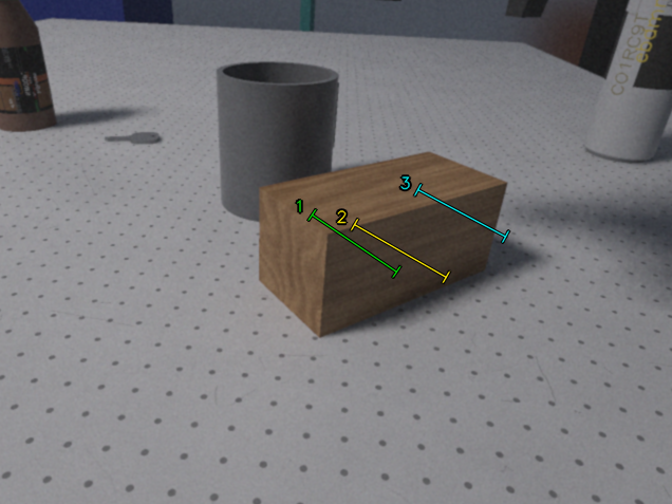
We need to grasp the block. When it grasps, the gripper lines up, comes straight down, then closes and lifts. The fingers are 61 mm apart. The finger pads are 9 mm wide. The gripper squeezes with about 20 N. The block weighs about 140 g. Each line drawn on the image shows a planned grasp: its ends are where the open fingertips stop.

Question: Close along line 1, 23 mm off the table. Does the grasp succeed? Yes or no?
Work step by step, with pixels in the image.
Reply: Open fingertips: [312, 214] and [396, 271]
Way in: clear.
The fingers overlap it by 25 mm from their tips.
Width at the pads: 49 mm
Once gripped, the pads press on it about 5° from head-on.
Weight: about 140 g
Center of mass: [381, 232], 16 mm horizontally from the middle of where it's gripped
The pads can hold that.
Answer: Yes
